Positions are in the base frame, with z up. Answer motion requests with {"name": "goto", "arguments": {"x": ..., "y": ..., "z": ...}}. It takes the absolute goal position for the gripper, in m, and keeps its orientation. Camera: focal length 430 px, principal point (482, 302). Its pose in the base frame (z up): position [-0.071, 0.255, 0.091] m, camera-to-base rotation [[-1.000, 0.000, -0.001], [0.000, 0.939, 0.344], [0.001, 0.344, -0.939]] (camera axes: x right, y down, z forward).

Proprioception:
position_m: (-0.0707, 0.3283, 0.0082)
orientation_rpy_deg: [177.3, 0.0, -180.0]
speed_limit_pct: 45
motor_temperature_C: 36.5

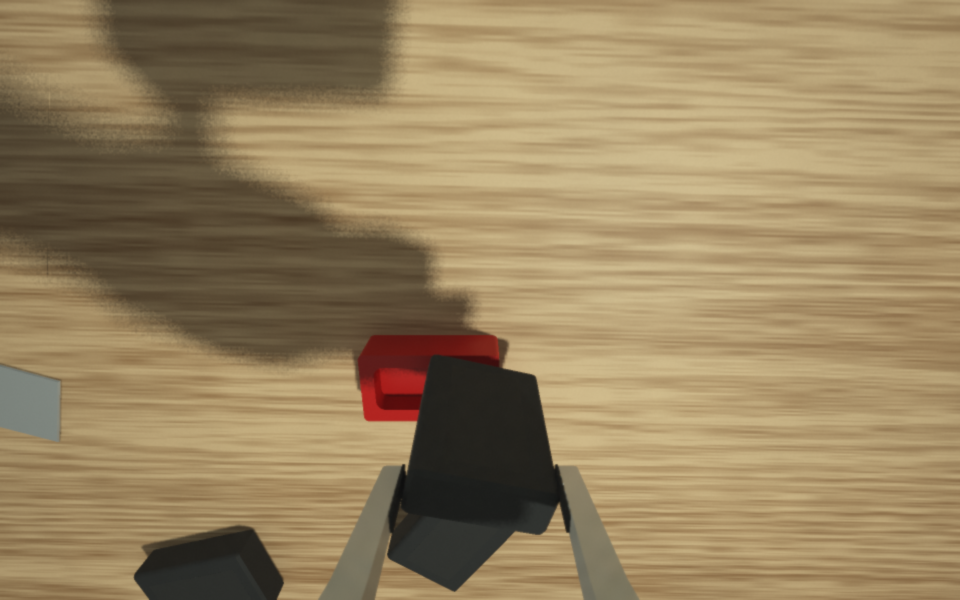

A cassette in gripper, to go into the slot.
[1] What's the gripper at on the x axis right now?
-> -0.0707

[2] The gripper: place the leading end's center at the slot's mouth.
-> {"name": "goto", "arguments": {"x": -0.0541, "y": 0.3335, "z": 0.0053}}
